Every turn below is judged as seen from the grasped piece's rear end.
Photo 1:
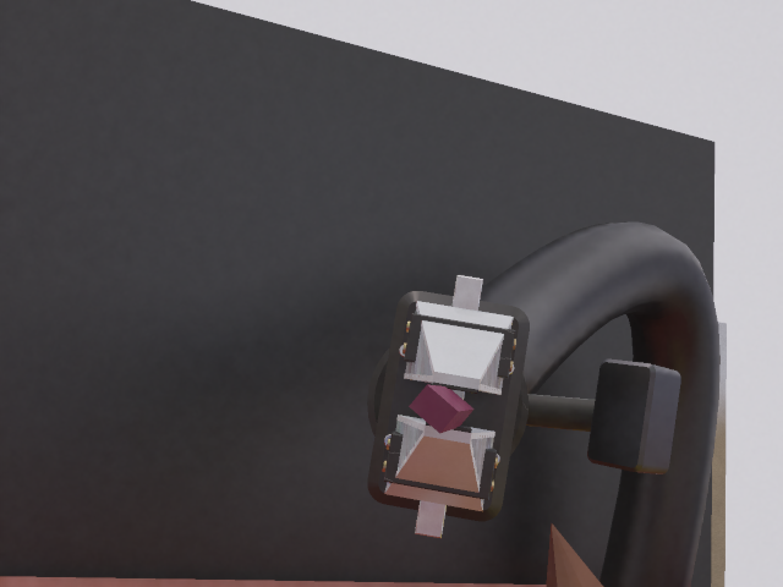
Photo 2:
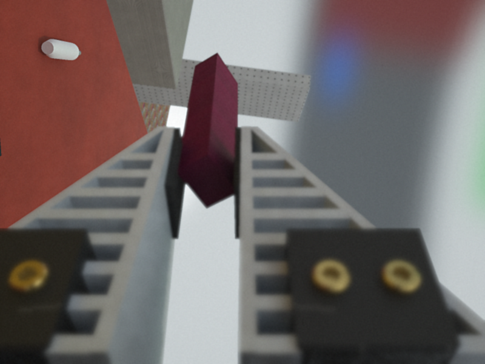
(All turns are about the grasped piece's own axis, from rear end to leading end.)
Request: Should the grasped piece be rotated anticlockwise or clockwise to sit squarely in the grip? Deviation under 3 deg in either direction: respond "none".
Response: clockwise
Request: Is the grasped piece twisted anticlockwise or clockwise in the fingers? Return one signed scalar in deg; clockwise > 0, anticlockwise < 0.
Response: -31
